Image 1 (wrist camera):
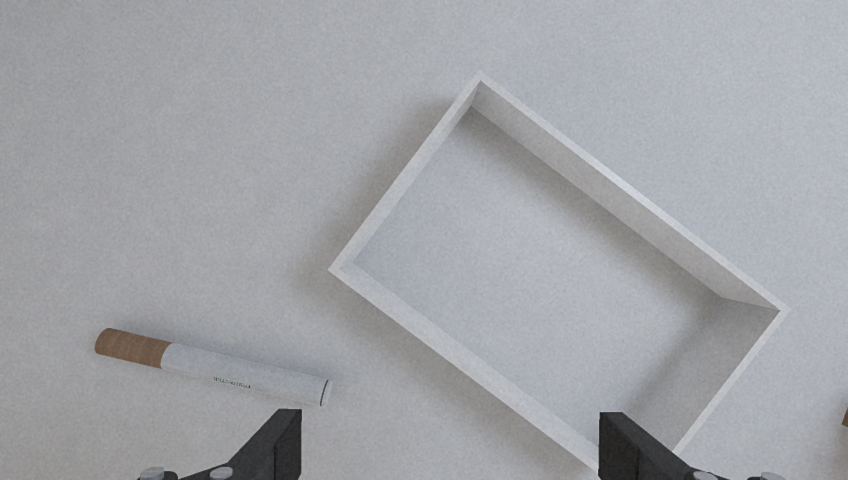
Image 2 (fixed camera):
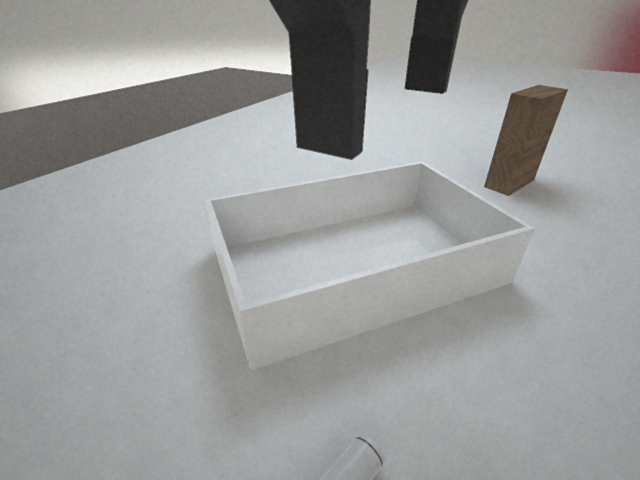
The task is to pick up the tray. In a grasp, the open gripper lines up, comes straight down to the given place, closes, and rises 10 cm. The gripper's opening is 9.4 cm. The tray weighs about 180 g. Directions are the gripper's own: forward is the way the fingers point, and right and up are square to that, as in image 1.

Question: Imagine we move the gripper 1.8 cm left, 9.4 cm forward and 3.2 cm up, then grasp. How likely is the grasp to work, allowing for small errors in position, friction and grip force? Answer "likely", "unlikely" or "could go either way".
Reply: could go either way
